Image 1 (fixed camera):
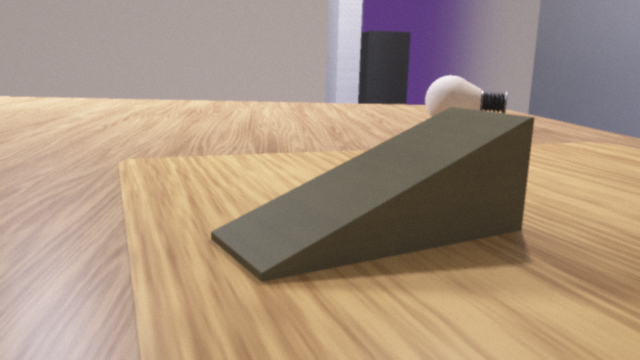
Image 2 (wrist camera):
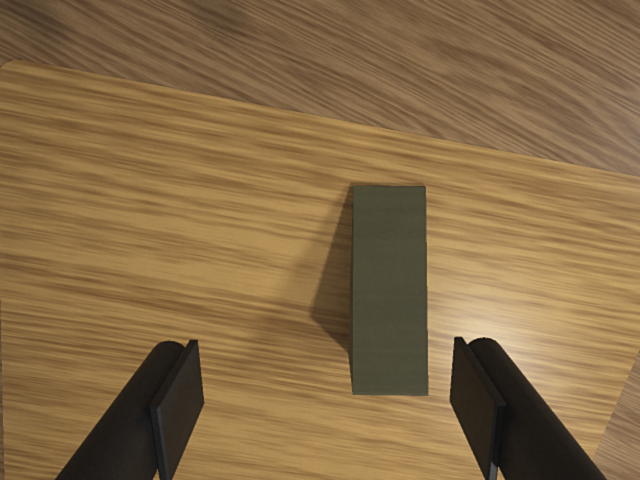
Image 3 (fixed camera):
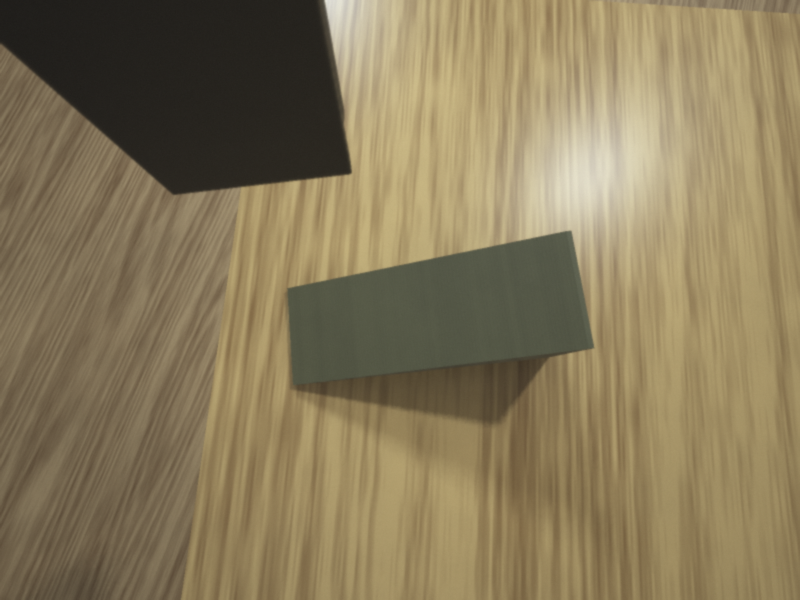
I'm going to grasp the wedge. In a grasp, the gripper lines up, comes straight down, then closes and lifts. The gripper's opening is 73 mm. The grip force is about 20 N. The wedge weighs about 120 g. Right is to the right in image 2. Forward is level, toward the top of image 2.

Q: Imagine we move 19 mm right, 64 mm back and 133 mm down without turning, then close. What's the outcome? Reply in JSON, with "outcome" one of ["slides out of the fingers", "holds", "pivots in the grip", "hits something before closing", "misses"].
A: {"outcome": "hits something before closing"}
